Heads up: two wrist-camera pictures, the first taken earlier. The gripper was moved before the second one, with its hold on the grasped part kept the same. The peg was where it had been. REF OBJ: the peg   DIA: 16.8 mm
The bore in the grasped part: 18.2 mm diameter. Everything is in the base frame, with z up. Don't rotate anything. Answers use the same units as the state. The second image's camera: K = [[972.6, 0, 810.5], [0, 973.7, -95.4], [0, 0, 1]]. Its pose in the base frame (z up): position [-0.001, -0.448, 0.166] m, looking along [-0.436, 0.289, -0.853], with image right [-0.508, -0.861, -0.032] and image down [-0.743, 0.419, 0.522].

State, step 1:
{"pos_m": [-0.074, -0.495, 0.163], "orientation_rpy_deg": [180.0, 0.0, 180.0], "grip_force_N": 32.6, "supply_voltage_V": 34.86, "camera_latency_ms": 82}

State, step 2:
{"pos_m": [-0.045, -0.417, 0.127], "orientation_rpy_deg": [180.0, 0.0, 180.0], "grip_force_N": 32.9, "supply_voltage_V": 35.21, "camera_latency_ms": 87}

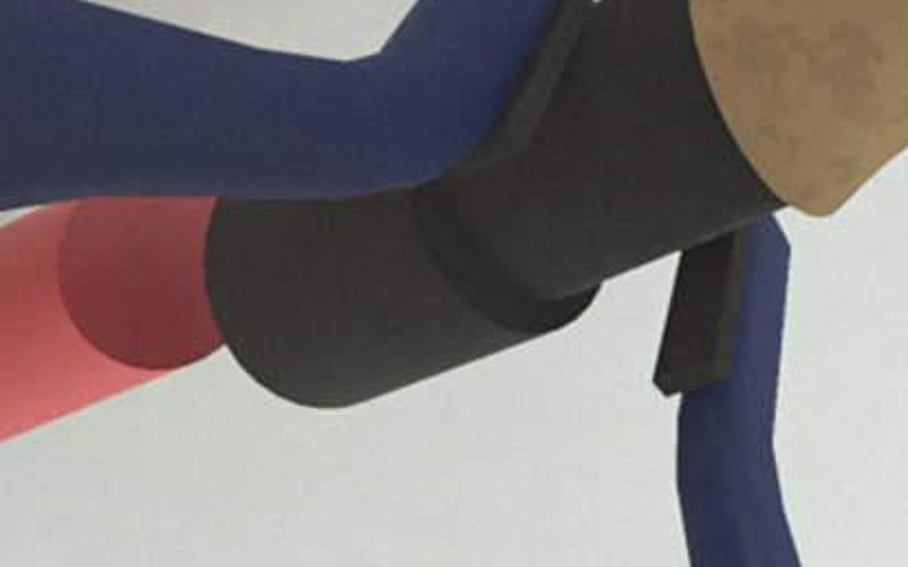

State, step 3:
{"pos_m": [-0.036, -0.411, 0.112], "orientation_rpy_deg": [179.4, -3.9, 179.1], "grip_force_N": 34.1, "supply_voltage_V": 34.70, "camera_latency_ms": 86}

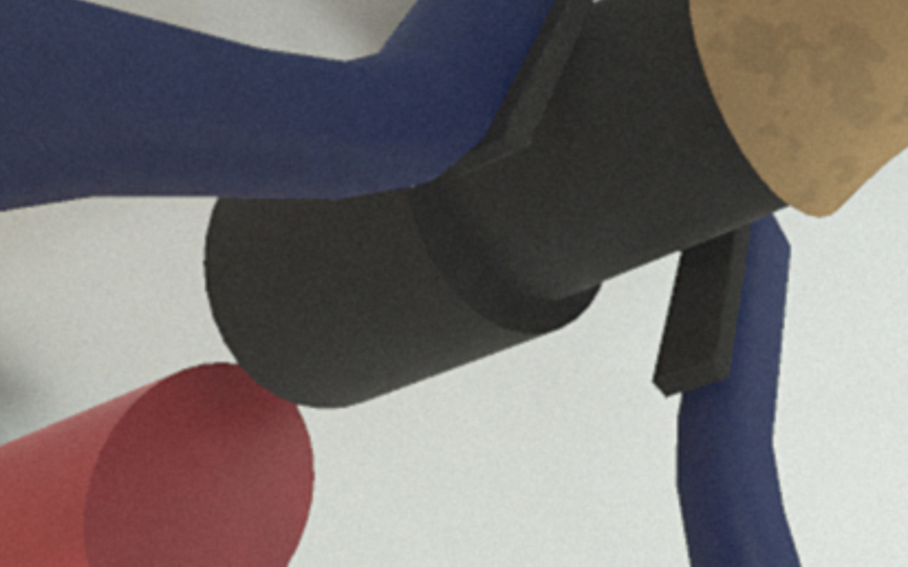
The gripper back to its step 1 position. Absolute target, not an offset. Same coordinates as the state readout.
[-0.074, -0.495, 0.163]

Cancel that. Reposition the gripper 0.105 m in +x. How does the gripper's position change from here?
[0.105, 0.000, 0.000]
